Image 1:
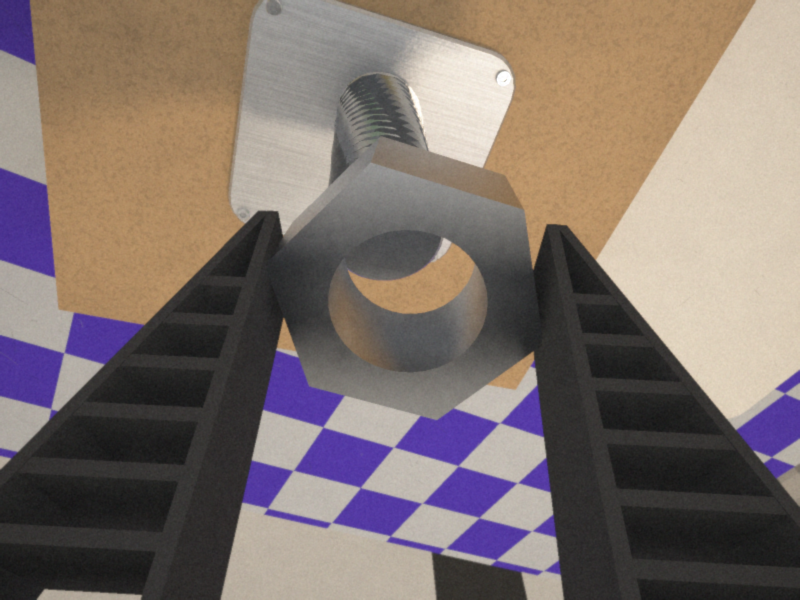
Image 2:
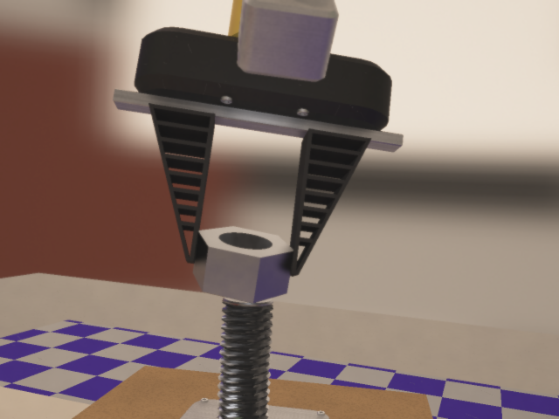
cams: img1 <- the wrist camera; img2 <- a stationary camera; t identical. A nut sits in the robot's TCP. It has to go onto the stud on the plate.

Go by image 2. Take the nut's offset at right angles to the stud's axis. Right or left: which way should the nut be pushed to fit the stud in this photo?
It should be pushed to the right.
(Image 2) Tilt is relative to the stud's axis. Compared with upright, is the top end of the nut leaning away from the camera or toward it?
toward
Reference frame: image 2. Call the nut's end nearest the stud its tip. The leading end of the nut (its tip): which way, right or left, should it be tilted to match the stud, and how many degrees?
Right, 6°
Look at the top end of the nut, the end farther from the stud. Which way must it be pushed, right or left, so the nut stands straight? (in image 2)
Left
